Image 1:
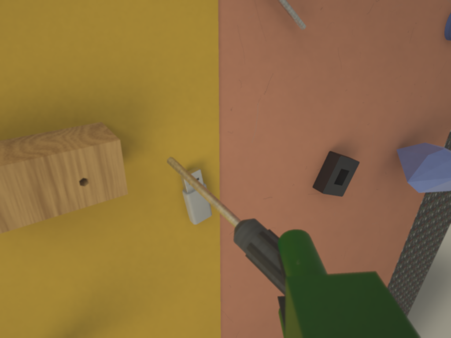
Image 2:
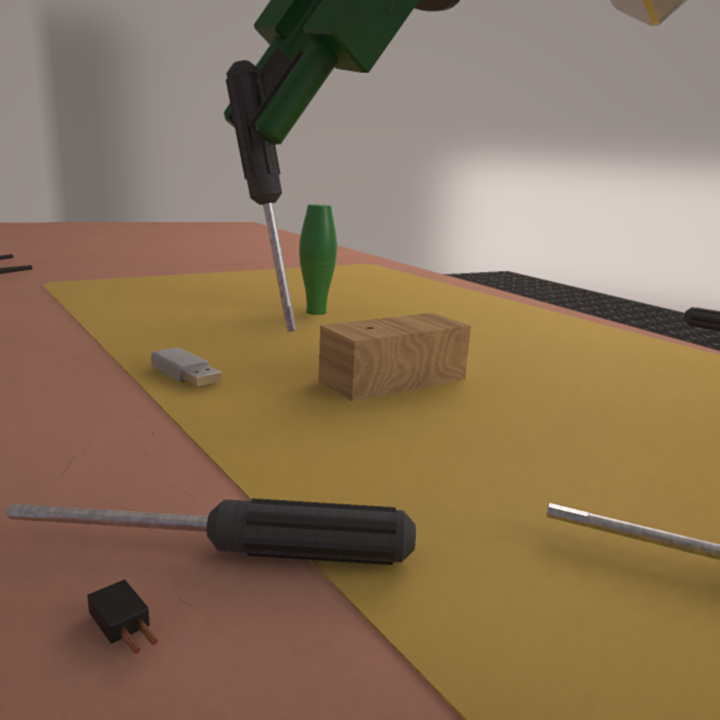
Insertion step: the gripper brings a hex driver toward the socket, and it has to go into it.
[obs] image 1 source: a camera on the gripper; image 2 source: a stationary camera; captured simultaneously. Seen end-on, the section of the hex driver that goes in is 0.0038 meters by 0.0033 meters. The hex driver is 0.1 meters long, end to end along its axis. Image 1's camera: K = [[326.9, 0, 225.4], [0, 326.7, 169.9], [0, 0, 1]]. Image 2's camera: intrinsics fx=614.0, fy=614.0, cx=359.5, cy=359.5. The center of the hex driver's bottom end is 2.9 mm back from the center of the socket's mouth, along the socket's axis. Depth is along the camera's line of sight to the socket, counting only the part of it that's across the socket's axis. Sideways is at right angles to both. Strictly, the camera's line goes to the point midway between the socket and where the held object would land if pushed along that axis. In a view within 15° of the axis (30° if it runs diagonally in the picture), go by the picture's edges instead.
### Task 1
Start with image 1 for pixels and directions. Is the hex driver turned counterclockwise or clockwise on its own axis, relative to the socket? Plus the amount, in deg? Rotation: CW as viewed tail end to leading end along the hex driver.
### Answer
Hard to tell from this view: probably between 4° clockwise and 25° counterclockwise. I'd look again from closer, or from another side.

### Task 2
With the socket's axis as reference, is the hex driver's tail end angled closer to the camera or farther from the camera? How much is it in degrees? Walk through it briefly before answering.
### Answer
Leading end at (169, 159)
50 mm back along its center line: (240, 226)
If it were straight, that would be at (232, 212)
The difference has a component of 20.0 px farther from the camera
At about 1.69 px/mm, that's 20.0 / 1.69 = 11.8 mm
Its tail end leans asin(11.8 / 50) = 14° that way, so its leading end points closer to the camera
Answer: 14° farther
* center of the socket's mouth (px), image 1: (84, 182)
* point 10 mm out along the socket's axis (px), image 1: (90, 192)
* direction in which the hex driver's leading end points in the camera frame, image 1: [-0.65, -0.55, 0.53]
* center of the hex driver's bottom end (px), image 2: (291, 331)
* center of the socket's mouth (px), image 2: (369, 327)
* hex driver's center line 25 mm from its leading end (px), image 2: (279, 268)
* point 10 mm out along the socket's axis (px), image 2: (370, 305)
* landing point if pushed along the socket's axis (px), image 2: (291, 338)
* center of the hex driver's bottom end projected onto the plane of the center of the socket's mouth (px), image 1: (166, 157)

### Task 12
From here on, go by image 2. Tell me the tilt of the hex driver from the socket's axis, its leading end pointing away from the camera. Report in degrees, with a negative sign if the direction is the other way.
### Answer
-7

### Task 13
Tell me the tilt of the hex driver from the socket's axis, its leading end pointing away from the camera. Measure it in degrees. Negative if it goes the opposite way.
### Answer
-7
